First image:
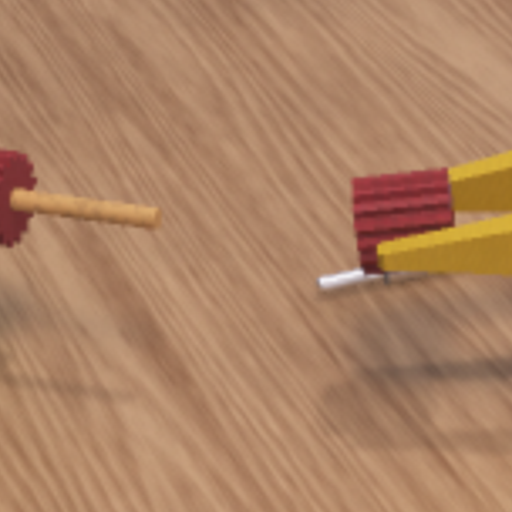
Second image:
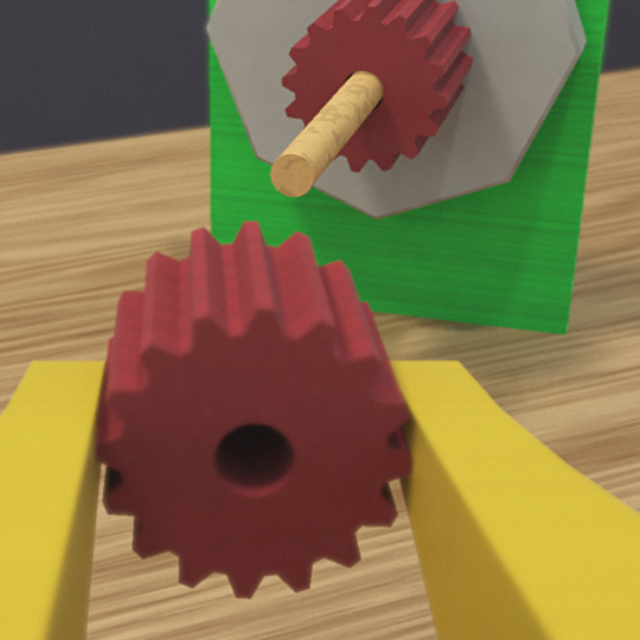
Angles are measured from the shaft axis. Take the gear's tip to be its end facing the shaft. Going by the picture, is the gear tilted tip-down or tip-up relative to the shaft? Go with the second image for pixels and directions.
tip-down
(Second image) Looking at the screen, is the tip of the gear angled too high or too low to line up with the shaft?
Too low
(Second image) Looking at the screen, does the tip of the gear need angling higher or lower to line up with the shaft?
Higher
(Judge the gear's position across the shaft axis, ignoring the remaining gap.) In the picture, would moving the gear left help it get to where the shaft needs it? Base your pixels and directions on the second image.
Yes
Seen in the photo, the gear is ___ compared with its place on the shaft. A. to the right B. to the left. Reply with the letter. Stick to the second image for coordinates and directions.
A
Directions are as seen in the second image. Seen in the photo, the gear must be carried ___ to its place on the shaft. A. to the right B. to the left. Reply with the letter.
B
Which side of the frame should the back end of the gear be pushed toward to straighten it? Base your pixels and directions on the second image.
Left
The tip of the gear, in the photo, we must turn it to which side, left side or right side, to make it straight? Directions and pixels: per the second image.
right
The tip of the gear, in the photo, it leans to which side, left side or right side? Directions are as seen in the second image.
left
